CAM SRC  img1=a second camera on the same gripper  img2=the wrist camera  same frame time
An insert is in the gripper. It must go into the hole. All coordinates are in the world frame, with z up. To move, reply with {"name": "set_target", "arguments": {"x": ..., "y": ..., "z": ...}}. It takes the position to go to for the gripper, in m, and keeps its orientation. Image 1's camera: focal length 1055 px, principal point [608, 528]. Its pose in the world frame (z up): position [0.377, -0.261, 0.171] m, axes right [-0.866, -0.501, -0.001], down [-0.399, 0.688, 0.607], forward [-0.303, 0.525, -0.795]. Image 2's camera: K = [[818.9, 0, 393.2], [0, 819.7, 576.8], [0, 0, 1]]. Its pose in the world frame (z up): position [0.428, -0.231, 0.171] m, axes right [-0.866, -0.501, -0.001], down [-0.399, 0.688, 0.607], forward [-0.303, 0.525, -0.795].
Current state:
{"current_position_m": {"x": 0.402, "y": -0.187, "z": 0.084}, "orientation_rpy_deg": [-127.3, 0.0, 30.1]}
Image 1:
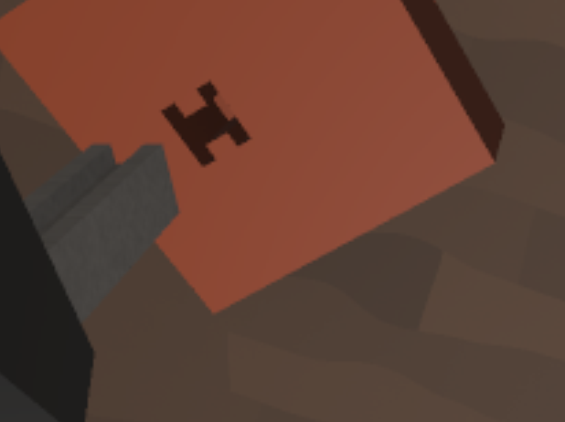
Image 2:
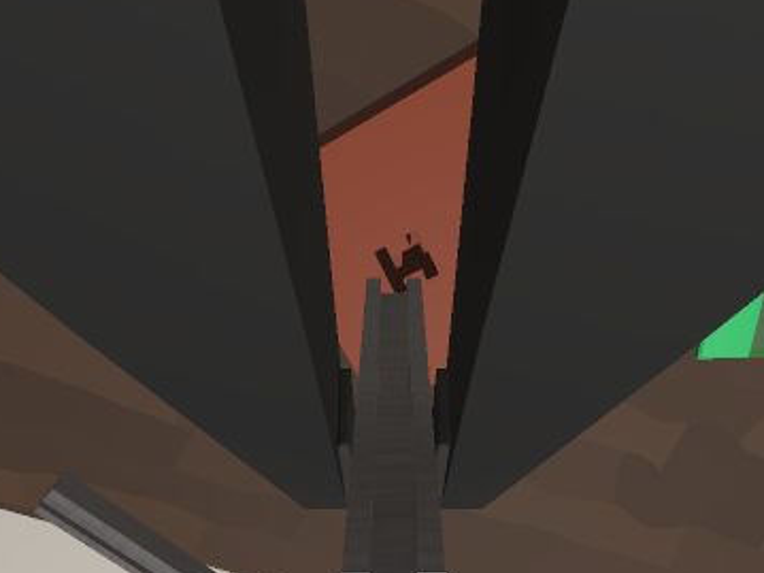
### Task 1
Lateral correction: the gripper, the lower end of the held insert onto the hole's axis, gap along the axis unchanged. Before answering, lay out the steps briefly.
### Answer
Now at {"x": 0.402, "y": -0.187, "z": 0.084}
Move by {"x": -0.002, "y": -0.001, "z": 0.000}
x: 0.402 - 0.002 = 0.400
y: -0.187 - 0.001 = -0.188
z: 0.084 + 0.000 = 0.084
=> {"name": "set_target", "arguments": {"x": 0.400, "y": -0.188, "z": 0.084}}

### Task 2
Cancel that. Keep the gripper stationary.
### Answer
{"name": "set_target", "arguments": {"x": 0.402, "y": -0.187, "z": 0.084}}
